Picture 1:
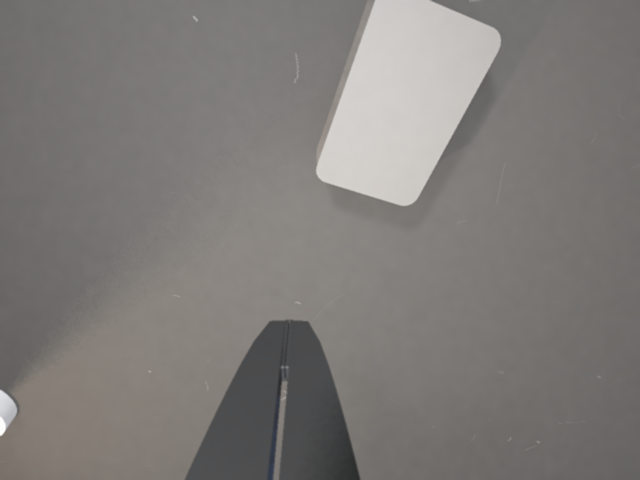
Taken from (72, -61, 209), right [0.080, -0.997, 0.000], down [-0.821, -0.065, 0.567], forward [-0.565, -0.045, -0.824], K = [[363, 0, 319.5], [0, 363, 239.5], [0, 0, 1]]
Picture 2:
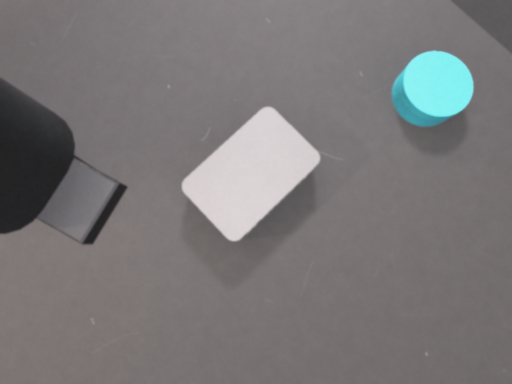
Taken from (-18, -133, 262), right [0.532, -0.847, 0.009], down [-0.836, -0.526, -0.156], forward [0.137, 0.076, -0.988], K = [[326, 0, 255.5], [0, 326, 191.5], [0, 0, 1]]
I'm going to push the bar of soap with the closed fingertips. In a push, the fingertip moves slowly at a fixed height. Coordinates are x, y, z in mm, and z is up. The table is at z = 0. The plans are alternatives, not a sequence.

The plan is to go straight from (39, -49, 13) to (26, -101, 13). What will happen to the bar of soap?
It slides along with almost no turn.

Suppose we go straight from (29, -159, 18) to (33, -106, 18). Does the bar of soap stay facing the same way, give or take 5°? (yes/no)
no

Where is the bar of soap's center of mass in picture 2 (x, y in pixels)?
(251, 175)

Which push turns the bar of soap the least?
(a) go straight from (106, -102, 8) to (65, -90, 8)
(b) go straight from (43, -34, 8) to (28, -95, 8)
(b)

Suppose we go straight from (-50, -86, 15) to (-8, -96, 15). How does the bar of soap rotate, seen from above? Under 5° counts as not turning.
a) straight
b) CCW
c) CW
a

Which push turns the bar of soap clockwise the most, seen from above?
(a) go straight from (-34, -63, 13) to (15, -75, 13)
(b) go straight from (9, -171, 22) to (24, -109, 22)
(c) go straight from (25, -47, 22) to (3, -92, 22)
(a)

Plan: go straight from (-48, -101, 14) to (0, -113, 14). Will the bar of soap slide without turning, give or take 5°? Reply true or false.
false

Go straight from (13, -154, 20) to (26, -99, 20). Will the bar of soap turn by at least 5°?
No.

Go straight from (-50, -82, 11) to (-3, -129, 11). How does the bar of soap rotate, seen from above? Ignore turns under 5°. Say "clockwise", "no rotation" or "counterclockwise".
counterclockwise

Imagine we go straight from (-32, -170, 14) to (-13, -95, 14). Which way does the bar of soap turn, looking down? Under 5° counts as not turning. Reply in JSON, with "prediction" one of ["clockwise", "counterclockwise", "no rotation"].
{"prediction": "clockwise"}

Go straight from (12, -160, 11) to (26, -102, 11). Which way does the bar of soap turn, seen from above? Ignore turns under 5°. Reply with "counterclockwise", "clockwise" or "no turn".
no turn
